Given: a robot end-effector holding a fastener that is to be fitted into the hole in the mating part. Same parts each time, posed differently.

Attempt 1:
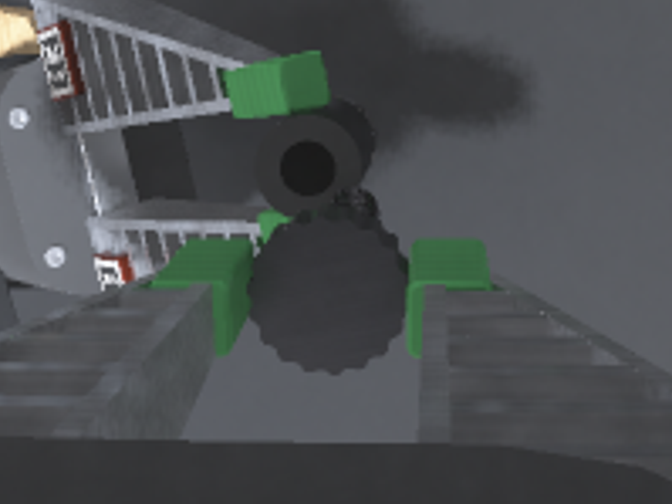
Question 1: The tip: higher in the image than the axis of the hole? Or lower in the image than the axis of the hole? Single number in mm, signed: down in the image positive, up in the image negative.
6
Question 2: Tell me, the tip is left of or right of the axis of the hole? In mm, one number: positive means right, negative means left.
7
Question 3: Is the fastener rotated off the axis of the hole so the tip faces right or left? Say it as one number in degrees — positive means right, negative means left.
-1
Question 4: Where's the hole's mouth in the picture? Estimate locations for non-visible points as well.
[307, 168]
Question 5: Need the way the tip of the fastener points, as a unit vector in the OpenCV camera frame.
[0.03, -0.33, 0.94]

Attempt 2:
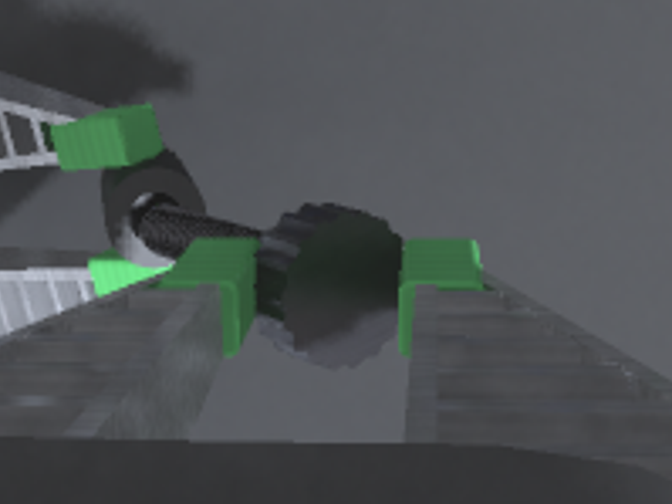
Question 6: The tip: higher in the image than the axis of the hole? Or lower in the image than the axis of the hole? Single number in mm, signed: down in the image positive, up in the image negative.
-2
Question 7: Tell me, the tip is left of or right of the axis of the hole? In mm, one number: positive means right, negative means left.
0
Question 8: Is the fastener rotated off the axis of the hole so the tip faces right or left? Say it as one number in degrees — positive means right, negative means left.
-23
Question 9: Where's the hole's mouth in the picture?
[155, 218]
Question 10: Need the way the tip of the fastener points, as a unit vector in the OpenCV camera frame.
[-0.62, -0.24, 0.74]

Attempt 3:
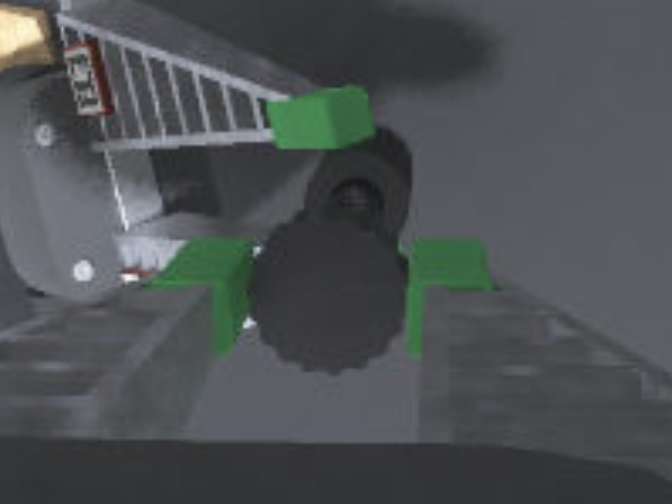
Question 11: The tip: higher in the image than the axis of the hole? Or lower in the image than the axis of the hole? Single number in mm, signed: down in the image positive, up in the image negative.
0
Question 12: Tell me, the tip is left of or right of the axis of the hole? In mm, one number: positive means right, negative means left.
0
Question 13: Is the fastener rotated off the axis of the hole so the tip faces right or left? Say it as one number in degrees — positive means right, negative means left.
0
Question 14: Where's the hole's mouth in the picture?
[356, 204]
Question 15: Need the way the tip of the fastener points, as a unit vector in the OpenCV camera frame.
[0.03, -0.33, 0.94]

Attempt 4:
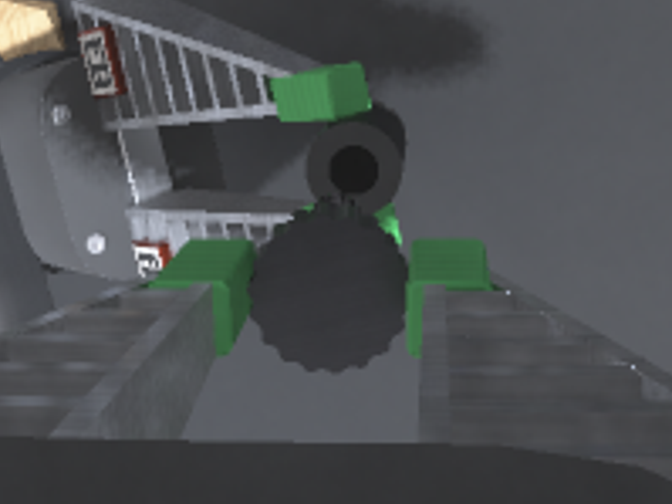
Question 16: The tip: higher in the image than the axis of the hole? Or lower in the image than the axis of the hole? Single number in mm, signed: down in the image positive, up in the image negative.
3
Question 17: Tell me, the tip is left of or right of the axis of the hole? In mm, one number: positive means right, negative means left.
-1
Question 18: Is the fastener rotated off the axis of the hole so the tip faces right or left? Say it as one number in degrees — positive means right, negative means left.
-4
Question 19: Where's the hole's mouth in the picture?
[353, 170]
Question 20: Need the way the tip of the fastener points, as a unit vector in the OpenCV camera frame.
[-0.03, -0.31, 0.95]

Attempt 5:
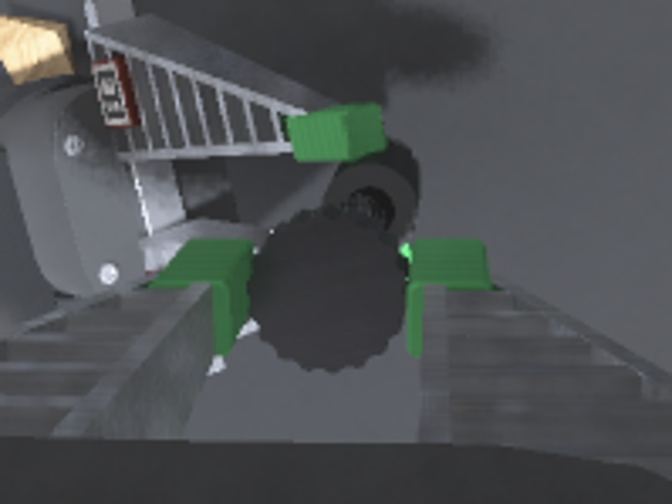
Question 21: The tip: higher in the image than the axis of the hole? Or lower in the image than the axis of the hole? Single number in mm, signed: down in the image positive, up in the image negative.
-3
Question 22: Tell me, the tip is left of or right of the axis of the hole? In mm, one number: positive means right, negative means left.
0
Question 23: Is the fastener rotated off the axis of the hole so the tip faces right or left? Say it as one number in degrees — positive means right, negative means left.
1
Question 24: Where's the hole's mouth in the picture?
[369, 211]
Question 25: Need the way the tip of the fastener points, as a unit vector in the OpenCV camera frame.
[0.06, -0.30, 0.95]

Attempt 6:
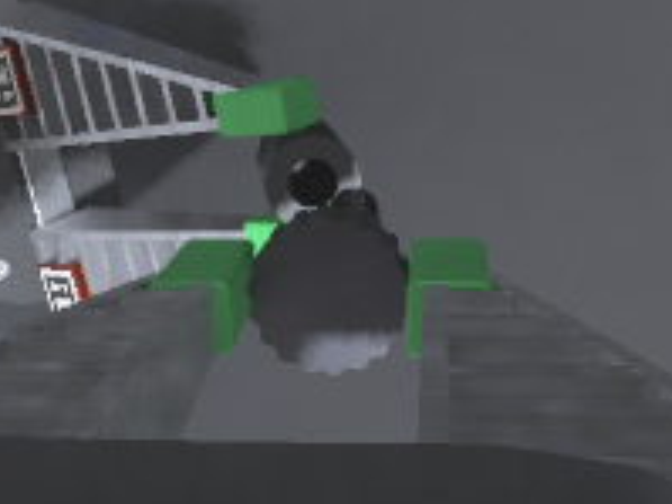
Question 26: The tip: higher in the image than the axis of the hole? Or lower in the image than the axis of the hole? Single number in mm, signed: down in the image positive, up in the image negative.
0
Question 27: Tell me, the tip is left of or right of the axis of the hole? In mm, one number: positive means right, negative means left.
4
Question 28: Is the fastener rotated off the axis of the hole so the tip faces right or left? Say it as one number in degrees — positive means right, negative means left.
11
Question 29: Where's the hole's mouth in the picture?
[313, 183]
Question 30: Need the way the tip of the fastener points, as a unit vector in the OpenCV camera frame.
[0.03, -0.33, 0.94]

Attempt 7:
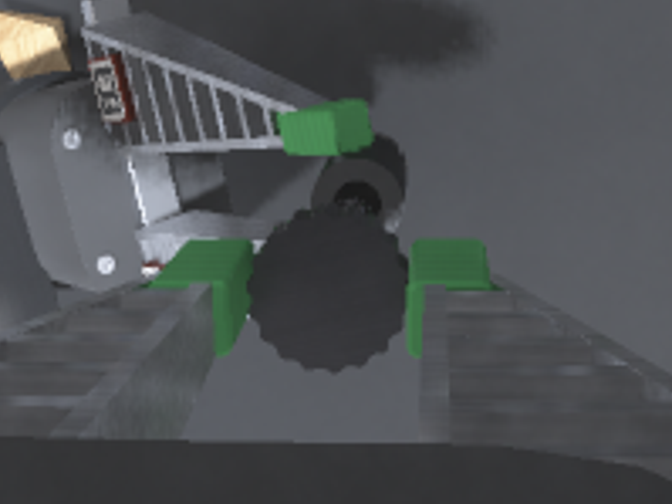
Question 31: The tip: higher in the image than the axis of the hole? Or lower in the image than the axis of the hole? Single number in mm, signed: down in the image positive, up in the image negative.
-3
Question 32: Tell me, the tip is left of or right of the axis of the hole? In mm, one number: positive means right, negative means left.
1
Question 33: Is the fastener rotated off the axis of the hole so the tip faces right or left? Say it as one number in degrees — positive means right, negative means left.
-1
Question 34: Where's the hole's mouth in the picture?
[356, 204]
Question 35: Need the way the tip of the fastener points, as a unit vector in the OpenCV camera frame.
[0.02, -0.29, 0.96]

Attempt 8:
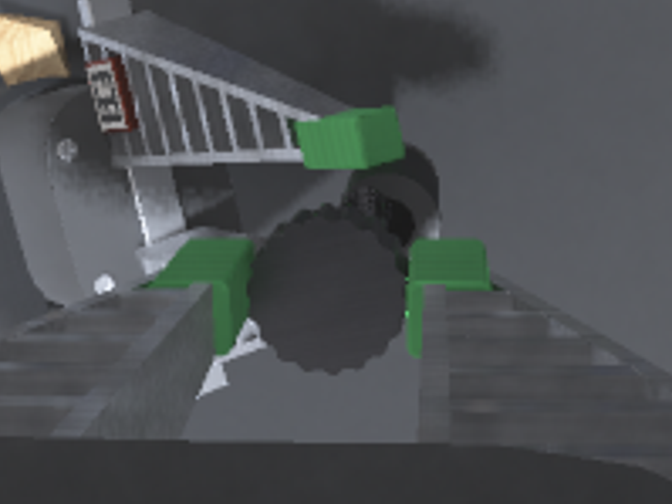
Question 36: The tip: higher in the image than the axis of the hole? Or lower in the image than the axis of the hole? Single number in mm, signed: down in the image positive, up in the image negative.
-4
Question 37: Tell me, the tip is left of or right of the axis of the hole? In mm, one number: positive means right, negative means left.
-3
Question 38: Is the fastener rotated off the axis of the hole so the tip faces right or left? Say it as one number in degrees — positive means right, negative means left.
2
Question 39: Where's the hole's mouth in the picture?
[387, 225]
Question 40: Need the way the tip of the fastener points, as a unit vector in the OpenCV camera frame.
[0.08, -0.33, 0.94]
